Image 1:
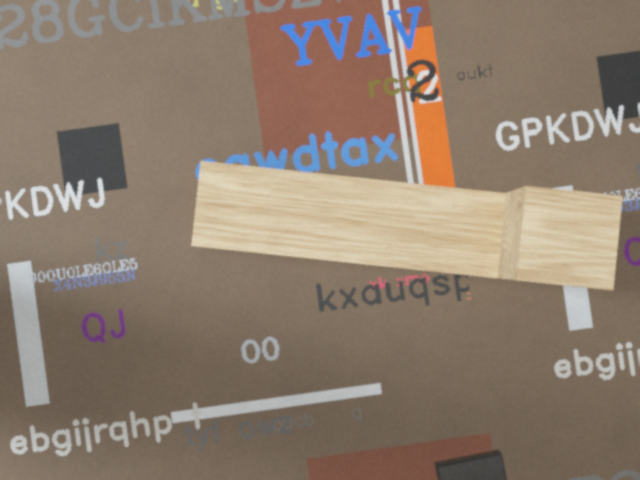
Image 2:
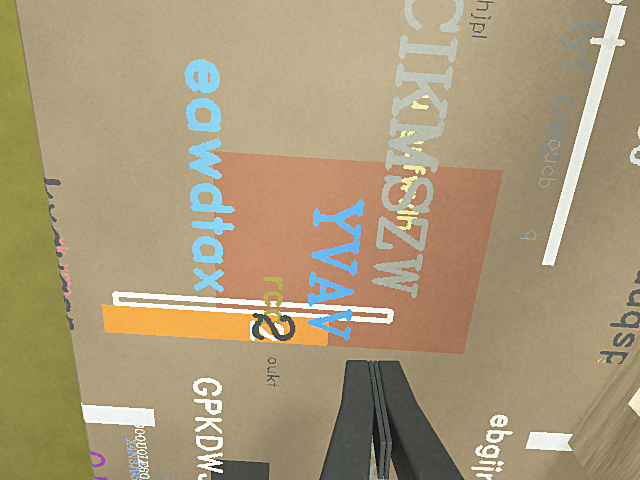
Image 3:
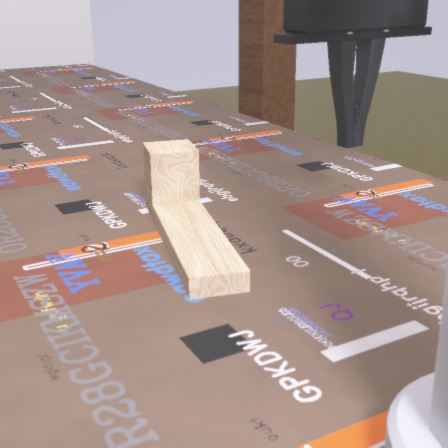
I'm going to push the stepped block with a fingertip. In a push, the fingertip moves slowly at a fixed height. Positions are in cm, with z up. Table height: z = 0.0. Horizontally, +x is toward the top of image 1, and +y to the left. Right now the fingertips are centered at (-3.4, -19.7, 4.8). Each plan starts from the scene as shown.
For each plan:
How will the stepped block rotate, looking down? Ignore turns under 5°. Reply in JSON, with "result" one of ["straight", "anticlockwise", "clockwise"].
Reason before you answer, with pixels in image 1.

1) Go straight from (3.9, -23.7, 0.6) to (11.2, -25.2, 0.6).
Center of mass: (453, 230)
Path: (549, 375) to (583, 199)
Looking along the push, its line passes 5.2 cm right of the center of mass.
Pushing on the right turns it counterclockwise.
Answer: {"result": "anticlockwise"}

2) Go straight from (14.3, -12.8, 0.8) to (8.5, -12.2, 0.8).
Center of mass: (453, 230)
Path: (287, 126) to (272, 265)
Looking along the push, its line passes 7.2 cm right of the center of mass.
Pushing on the right turns it counterclockwise.
Answer: {"result": "anticlockwise"}
